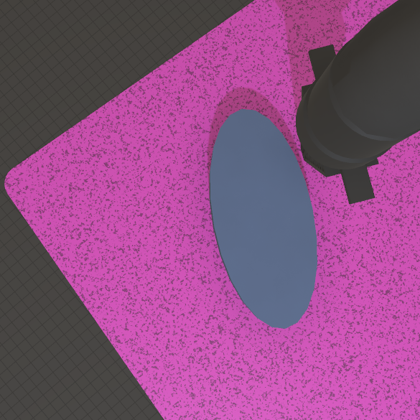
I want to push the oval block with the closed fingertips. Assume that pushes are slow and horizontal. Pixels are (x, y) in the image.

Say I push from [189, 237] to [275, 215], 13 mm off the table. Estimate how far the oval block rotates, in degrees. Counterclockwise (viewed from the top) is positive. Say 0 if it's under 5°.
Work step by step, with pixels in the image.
In the image, it goes mostly right.
The center of mass is at [261, 218].
The push's line passes through the center of mass.
Pushing right, through the center of mass, slides it with almost no turn.
Answer: 0
